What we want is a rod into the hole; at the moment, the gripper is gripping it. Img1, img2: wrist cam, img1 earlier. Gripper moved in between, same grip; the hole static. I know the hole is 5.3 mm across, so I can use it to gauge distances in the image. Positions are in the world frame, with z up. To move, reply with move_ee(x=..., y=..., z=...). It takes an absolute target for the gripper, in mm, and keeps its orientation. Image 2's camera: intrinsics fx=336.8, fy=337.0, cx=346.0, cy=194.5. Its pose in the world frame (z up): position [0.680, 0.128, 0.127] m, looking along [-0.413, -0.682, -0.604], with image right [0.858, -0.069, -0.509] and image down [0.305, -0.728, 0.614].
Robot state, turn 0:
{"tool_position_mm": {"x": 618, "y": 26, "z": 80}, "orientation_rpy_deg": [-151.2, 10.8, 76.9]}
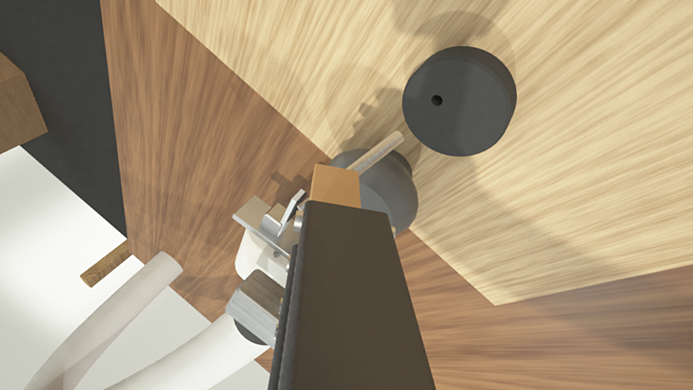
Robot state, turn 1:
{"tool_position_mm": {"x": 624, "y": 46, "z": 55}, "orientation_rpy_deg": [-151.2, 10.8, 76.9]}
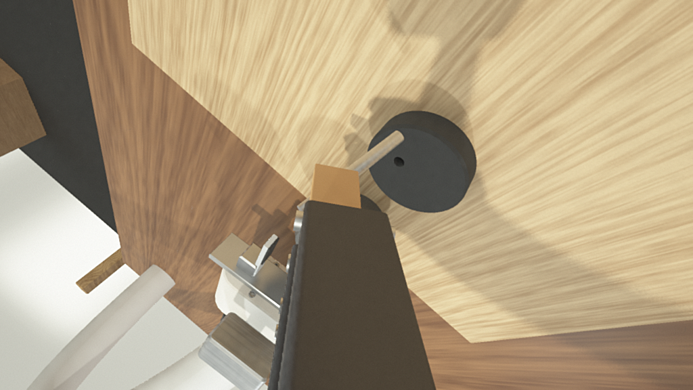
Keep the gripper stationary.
move_ee(x=624, y=46, z=55)
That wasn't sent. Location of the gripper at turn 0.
{"x": 618, "y": 26, "z": 80}
